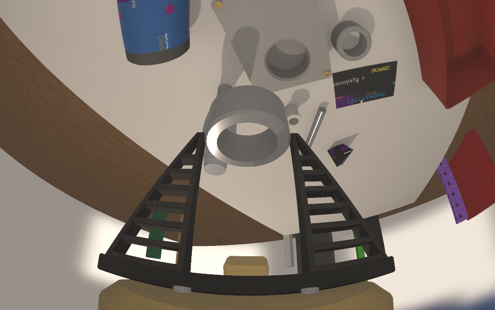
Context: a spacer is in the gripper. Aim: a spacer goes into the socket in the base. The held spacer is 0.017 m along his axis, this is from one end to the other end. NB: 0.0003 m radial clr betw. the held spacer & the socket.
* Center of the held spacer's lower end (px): x=247, y=117
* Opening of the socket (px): x=288, y=61
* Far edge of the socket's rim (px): x=291, y=79
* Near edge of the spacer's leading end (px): x=237, y=86
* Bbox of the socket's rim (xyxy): [266, 40, 310, 79]
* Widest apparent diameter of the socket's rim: 44 px
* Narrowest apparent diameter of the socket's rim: 38 px
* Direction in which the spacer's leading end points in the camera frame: [0.00, -0.81, 0.59]
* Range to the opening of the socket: 17.4 cm
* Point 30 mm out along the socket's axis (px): x=295, y=79
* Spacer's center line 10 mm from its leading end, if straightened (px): x=247, y=132
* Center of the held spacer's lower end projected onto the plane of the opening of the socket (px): x=248, y=49
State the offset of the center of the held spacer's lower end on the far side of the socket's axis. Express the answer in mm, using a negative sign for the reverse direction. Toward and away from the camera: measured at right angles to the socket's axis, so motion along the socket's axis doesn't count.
-17
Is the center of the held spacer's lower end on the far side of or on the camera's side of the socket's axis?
Camera's side
